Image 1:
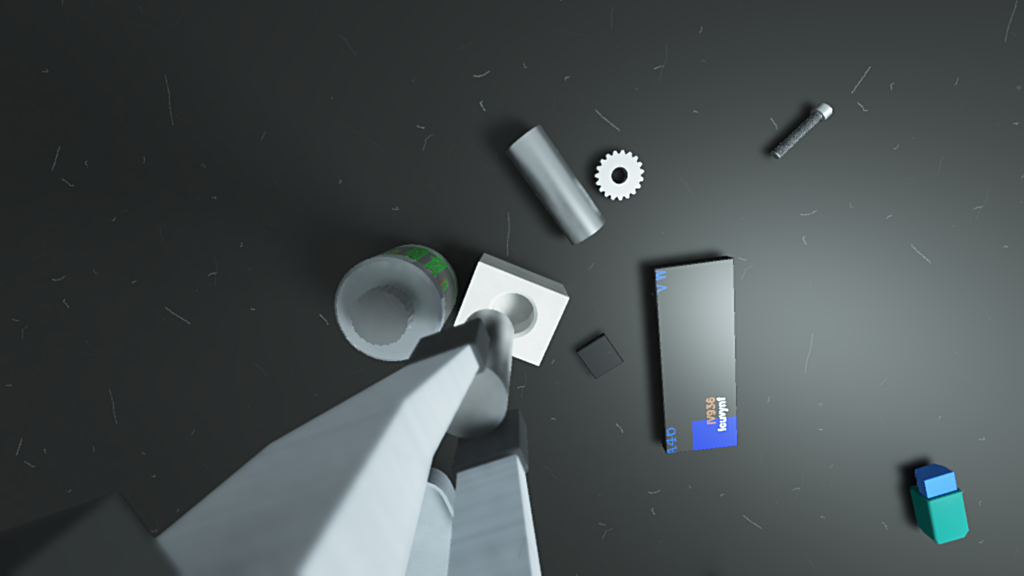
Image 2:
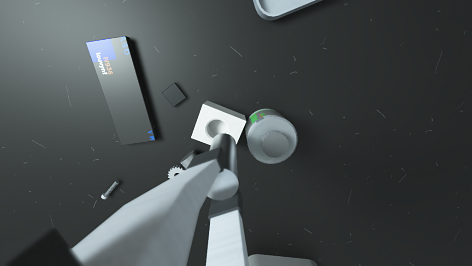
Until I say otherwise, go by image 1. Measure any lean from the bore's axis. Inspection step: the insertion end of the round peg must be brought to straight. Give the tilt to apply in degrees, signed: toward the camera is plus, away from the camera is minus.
2°
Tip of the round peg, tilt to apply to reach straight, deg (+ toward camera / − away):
2°
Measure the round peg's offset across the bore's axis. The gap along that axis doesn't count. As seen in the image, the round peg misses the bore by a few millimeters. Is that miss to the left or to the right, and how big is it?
To the left, 11 mm
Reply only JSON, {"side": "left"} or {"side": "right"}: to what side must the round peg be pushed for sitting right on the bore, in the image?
{"side": "right"}
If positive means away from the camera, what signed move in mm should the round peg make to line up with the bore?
+2 mm
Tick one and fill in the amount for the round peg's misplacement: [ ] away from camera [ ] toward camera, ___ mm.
Toward camera, 2 mm
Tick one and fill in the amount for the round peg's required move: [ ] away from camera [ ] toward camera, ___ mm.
Away from camera, 2 mm
